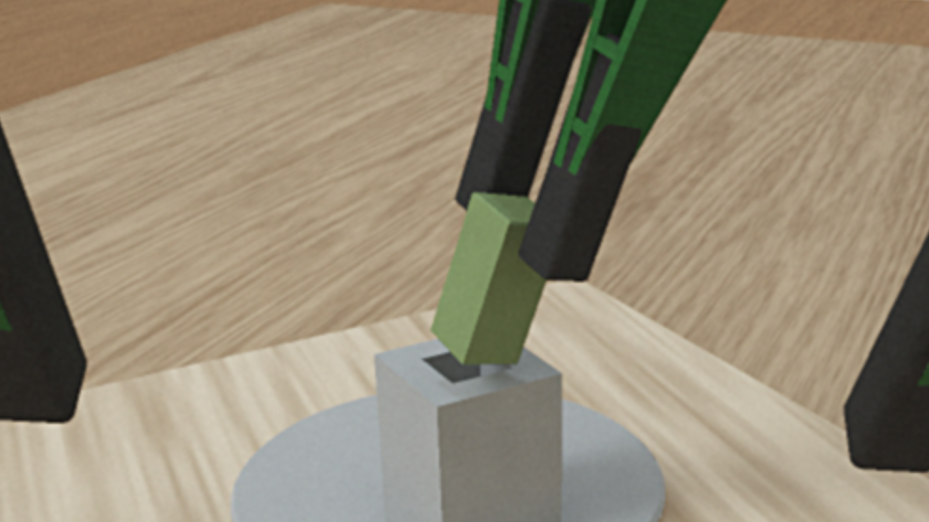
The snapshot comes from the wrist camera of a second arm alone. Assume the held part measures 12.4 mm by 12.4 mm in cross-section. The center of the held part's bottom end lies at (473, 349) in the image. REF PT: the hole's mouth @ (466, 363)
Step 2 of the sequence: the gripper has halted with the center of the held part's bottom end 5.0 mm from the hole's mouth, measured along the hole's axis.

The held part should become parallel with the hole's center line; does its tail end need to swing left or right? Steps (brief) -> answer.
Tip at (473, 349)
20 mm back along its center line: (505, 251)
If it were straight, that would be at (470, 246)
The difference has a component of 34.9 px right
At about 5.59 px/mm, that's 34.9 / 5.59 = 6.2 mm
Its tail end leans asin(6.2 / 20) = 18° that way, so its tip points left
Answer: left
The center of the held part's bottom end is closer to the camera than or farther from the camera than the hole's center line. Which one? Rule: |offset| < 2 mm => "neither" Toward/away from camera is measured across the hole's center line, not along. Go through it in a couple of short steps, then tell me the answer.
Tip at (473, 349), hole at (466, 363)
Gap along the axis ≈ 5.0 mm
Pushed straight in, it lands at (474, 373)
Its miss has a component of 10.3 px closer to the camera
Scale that way ≈ 2.25 px/mm
Offset = 10.3 / 2.25 = 4.6 mm
Answer: closer
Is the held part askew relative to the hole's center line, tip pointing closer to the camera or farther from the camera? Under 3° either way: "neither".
neither
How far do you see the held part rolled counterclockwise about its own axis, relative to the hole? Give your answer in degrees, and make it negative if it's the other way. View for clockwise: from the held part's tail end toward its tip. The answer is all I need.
3
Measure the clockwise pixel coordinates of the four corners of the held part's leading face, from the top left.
(432, 333), (483, 334), (514, 364), (462, 364)
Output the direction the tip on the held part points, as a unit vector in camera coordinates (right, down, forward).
[-0.31, 0.84, 0.45]
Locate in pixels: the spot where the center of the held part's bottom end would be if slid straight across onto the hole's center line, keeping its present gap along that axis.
(465, 339)
